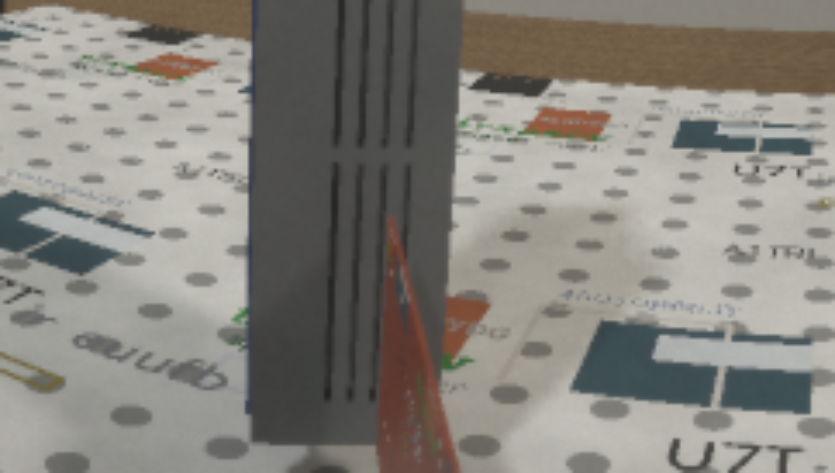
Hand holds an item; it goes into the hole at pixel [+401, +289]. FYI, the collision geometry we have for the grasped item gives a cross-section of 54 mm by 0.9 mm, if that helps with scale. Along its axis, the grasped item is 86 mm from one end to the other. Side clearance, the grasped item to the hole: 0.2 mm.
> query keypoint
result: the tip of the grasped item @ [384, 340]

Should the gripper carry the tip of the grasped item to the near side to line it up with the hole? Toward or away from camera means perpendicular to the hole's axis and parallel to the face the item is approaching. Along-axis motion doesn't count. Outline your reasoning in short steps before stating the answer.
Leading end at [384, 340], hole at [401, 289]
Gap along the axis ≈ 7.3 mm
Pushed straight in, it lands at [381, 322]
Its miss has a component of 28.9 px to the far side
Scale that way ≈ 4.3 px/mm
Offset = 28.9 / 4.3 = 6.7 mm
Answer: yes

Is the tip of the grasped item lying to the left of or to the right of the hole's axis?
left

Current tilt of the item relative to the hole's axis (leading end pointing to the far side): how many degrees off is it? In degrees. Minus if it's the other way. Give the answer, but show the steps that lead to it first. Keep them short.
Leading end at [384, 340]
30 mm back along its center line: [400, 423]
If it were straight, that would be at [400, 423]
The difference has a component of 0.0 px to the far side
At about 4.66 px/mm, that's 0.0 / 4.66 = 0.0 mm
Its back end leans asin(0.0 / 30) = 0° that way
Answer: 0

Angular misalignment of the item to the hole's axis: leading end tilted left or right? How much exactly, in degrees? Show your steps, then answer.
Leading end at [384, 340]
30 mm back along its center line: [400, 423]
If it were straight, that would be at [400, 423]
The difference has a component of 0.0 px left
At about 6.14 px/mm, that's 0.0 / 6.14 = 0.0 mm
Its back end leans asin(0.0 / 30) = 0° that way
Answer: 0°

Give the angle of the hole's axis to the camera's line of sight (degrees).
28

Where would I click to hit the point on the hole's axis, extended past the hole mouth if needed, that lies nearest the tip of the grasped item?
[405, 306]
